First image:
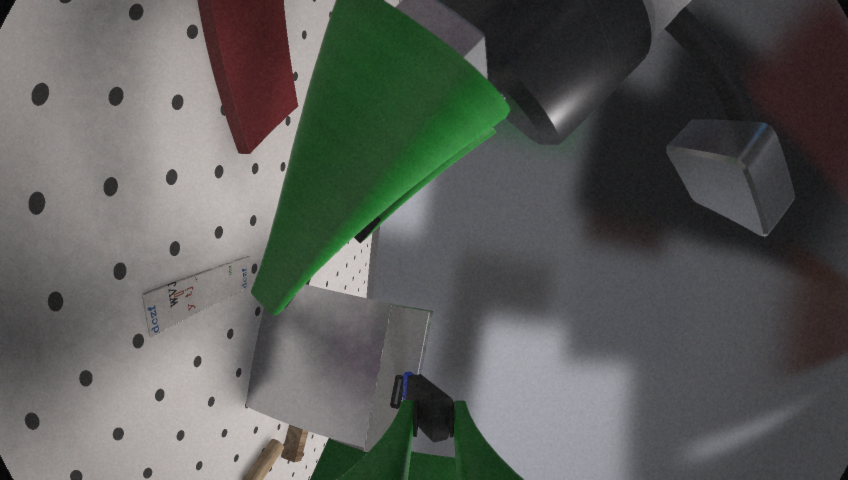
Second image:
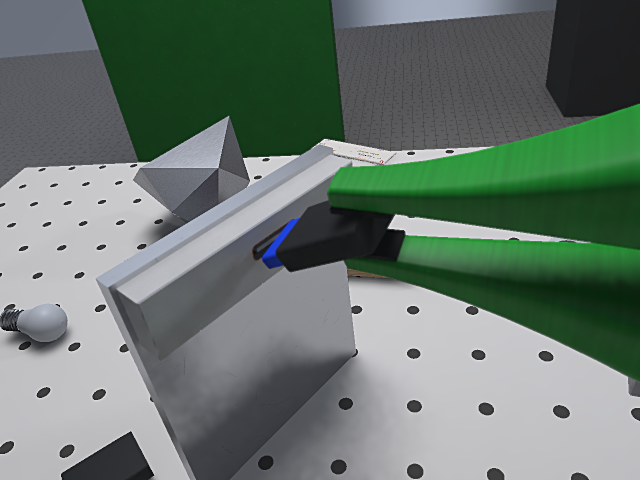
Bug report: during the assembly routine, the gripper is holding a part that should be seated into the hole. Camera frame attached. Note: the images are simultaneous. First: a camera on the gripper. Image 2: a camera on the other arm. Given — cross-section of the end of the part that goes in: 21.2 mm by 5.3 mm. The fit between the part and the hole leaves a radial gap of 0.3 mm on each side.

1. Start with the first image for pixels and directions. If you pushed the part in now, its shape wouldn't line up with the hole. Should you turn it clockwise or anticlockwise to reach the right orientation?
Turn it clockwise.
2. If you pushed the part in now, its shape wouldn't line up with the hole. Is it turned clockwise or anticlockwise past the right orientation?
It's turned anticlockwise past it.
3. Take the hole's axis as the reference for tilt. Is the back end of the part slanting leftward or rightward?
It slants rightward.
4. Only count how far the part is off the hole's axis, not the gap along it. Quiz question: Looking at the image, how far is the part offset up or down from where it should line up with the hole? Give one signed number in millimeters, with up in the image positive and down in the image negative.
+4.7 mm
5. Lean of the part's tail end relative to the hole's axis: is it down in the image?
yes
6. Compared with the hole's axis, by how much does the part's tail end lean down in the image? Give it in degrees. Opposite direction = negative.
14
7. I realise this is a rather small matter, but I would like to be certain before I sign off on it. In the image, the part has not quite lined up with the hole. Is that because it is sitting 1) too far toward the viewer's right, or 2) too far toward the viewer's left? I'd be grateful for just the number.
1
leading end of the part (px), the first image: (406, 387)
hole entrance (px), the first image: (397, 392)
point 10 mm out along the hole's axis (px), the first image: (396, 394)
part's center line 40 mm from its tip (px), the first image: (438, 417)
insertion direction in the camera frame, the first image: [0.00, 0.32, 0.95]
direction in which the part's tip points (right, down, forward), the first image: [-0.44, 0.05, 0.90]
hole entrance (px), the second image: (275, 239)
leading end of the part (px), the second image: (280, 244)
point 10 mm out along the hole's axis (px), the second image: (295, 248)
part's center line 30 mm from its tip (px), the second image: (344, 225)
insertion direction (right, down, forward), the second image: [-0.75, -0.31, 0.59]
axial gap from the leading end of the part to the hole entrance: 9.8 mm
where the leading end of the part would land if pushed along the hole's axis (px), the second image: (261, 235)
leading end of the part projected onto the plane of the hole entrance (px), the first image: (407, 385)
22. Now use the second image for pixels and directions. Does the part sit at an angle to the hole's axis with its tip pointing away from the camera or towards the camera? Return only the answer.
away
